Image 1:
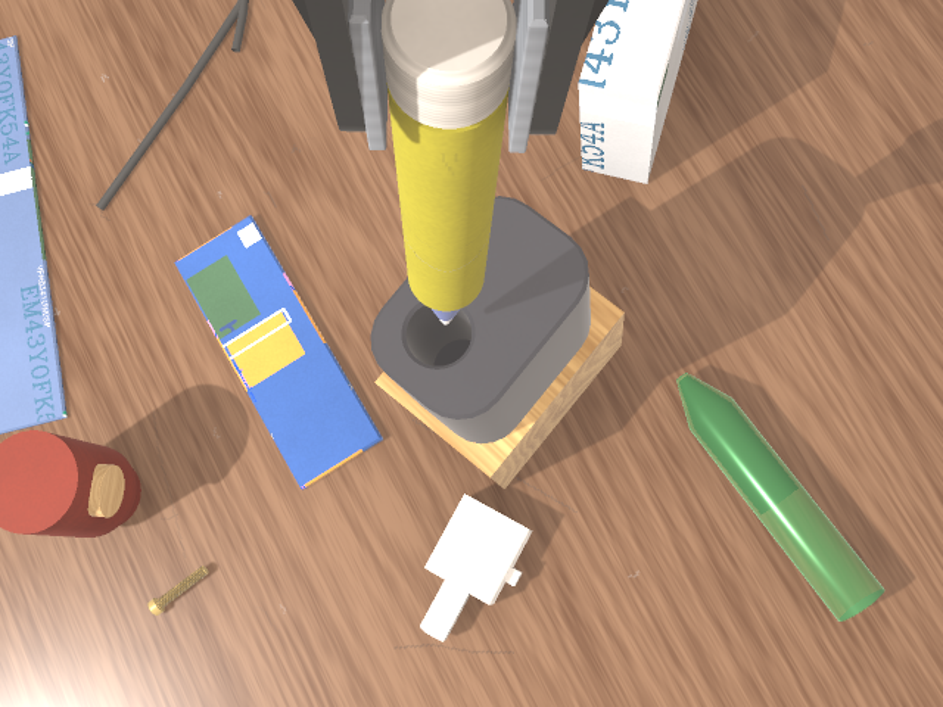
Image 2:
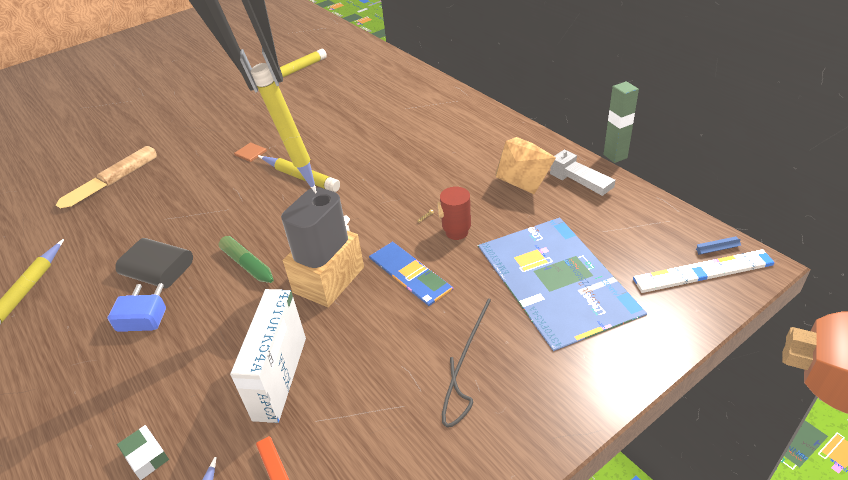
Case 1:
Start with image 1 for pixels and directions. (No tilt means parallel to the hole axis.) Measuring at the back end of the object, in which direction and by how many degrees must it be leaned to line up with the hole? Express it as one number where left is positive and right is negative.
+9°
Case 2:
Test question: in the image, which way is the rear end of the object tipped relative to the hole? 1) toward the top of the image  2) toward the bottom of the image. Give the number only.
1
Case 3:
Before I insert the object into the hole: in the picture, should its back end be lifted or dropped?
Dropped
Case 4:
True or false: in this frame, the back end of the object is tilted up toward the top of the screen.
True
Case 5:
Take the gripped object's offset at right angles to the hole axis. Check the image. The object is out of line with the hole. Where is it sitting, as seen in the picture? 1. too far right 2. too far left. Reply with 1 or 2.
1
